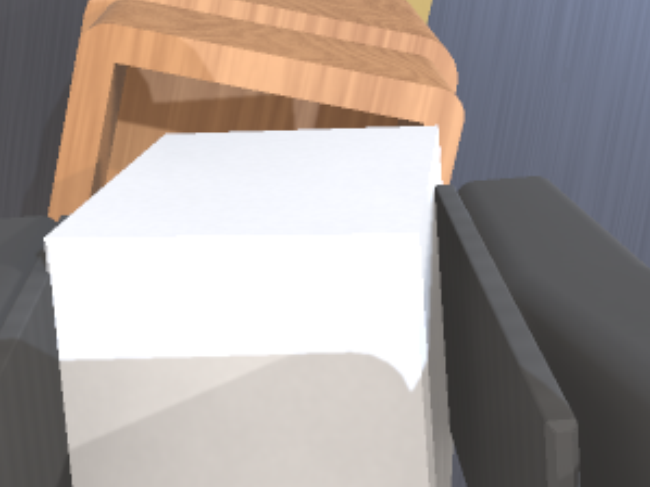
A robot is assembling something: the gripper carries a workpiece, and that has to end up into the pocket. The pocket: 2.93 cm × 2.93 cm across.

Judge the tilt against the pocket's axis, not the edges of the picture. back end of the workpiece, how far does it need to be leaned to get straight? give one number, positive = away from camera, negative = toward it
+2°

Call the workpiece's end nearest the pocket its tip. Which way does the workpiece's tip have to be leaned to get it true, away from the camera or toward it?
Toward

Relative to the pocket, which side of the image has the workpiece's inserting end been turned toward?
Right

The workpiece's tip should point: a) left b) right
a

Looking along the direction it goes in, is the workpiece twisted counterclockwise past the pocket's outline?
Yes.

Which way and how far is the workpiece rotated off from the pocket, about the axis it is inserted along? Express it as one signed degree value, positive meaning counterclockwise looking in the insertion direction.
+16°

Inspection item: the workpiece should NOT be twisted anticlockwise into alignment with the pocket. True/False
True

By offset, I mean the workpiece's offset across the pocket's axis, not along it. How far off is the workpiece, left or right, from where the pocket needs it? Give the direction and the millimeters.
6.5 mm right

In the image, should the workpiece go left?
Yes

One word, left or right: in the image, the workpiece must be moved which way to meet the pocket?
left

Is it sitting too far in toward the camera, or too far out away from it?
Too far out away from it
